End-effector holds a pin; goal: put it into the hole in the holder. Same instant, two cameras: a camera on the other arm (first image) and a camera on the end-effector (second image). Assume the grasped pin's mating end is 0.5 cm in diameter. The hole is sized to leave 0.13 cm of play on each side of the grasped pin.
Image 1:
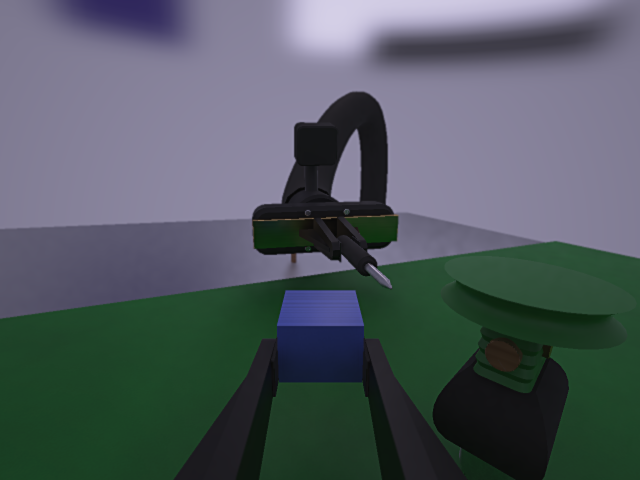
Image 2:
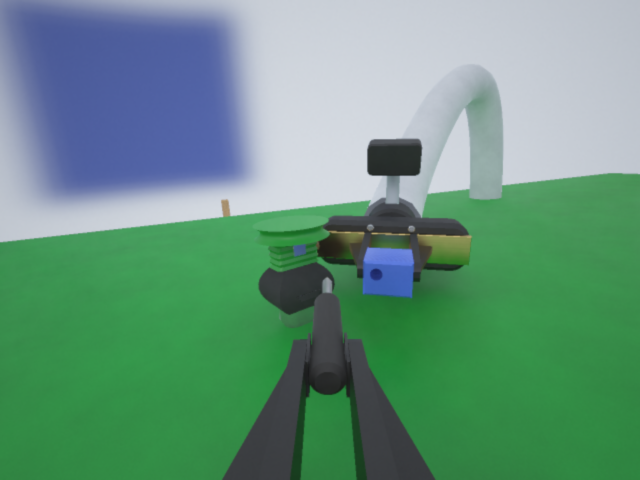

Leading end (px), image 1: (391,288)
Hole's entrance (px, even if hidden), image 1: (336,307)
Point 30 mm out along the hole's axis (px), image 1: (333,280)
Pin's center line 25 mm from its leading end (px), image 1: (373,271)
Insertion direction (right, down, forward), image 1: [0.00, 0.26, -0.97]
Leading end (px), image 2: (327,277)
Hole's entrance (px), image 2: (376,274)
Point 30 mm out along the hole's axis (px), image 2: (372,294)
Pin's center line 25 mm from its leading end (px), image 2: (327,296)
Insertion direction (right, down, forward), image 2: [0.21, -0.24, 0.95]
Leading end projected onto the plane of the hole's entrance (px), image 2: (332,269)
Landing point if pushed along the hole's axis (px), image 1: (399,303)
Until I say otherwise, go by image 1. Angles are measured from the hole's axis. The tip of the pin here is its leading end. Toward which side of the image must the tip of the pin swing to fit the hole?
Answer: Left
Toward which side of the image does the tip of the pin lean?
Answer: Right
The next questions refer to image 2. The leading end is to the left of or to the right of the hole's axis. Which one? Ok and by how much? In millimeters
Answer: Left, 25.9 mm
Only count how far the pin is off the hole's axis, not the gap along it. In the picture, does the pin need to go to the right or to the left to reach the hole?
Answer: It needs to go to the right.
